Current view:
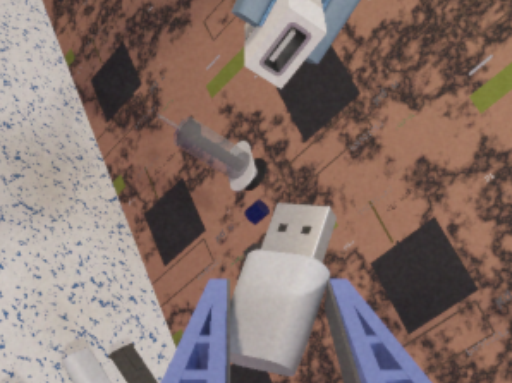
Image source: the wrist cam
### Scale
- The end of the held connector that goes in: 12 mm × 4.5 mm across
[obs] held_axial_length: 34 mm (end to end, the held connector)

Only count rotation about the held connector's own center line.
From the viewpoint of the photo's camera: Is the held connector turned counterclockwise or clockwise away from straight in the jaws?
Counterclockwise

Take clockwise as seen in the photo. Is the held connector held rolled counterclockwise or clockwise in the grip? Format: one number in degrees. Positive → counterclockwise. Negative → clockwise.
28

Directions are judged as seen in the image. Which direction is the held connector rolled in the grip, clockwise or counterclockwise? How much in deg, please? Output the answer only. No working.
Counterclockwise, 28°

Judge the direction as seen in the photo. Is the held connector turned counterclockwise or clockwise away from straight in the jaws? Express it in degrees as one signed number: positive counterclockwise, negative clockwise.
28
